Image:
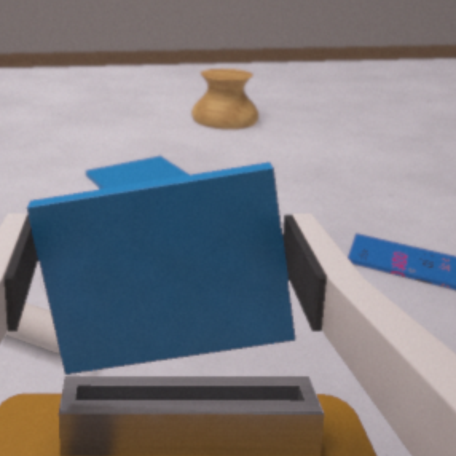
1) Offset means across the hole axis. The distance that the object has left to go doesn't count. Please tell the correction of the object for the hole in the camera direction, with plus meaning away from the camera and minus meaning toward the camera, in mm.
+2 mm

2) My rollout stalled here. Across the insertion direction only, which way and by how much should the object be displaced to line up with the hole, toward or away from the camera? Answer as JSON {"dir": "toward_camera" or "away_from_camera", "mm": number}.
{"dir": "away_from_camera", "mm": 2}

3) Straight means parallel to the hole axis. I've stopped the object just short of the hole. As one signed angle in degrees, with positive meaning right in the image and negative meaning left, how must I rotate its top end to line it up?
10°

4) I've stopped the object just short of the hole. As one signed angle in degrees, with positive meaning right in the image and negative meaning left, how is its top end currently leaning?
-10°

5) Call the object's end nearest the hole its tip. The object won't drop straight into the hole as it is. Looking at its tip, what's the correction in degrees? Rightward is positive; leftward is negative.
-10°

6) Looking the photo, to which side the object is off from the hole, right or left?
Left

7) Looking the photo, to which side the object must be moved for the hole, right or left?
Right

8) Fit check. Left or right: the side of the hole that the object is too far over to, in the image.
Left
